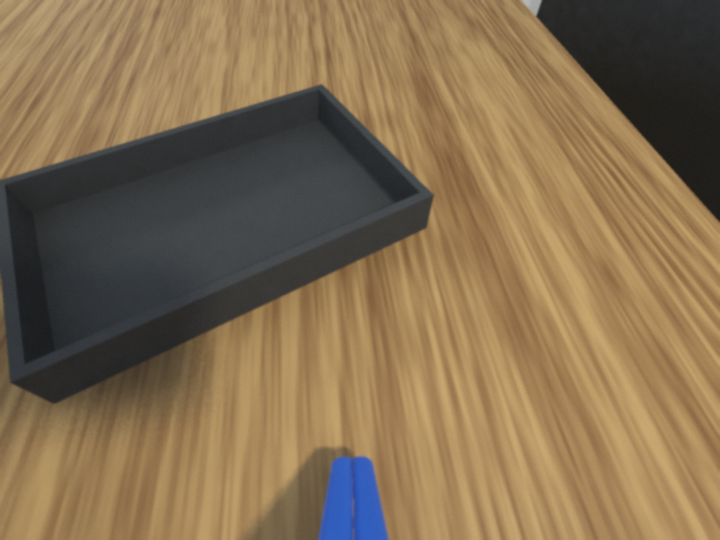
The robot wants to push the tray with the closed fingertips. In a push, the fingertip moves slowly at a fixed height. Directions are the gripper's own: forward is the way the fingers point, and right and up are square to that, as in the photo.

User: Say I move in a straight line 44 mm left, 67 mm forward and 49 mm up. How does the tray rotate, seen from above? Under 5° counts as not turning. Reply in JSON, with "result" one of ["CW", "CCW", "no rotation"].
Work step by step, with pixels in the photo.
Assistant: The push goes from [352, 464] to [239, 239].
In the photo, it goes mostly up.
The center of mass is at [222, 213]. Projected to the push's height, it's at [220, 208].
The push's line passes through the center of mass.
Pushing up, through the center of mass, slides it with almost no turn.
Answer: {"result": "no rotation"}

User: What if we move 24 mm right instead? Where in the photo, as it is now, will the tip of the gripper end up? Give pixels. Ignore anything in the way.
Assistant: [436, 461]
